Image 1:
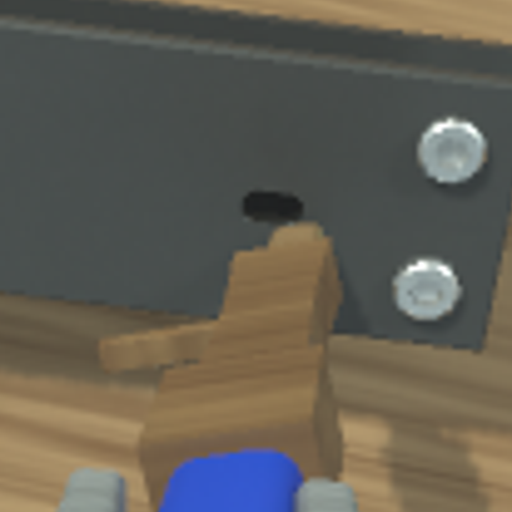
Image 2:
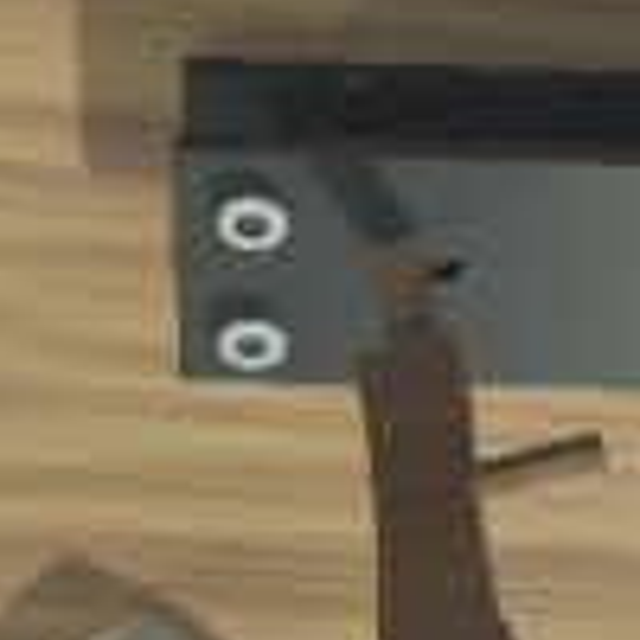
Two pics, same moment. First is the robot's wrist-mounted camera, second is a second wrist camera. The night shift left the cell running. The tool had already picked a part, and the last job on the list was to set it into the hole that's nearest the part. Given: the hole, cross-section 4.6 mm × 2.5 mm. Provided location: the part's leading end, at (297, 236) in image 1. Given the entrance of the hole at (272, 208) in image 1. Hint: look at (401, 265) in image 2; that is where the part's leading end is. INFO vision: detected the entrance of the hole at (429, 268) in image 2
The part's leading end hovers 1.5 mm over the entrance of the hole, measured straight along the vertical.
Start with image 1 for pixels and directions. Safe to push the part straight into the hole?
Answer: No. Tilt the part's back end 3.8 degrees right and 5.7 degrees away from the camera, pivoting on its tip. Roll it 19.0 degrees clockwise, as seen from its back end. Move the part 2.0 mm left and 1.6 mm toward the camera. Then push it straight in.
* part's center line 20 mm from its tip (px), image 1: (274, 331)
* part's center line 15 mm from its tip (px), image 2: (420, 435)
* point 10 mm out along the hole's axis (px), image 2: (433, 367)
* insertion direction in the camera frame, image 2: [-0.03, -0.60, 0.80]
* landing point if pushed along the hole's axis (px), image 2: (401, 252)
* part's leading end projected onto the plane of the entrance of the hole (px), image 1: (297, 229)
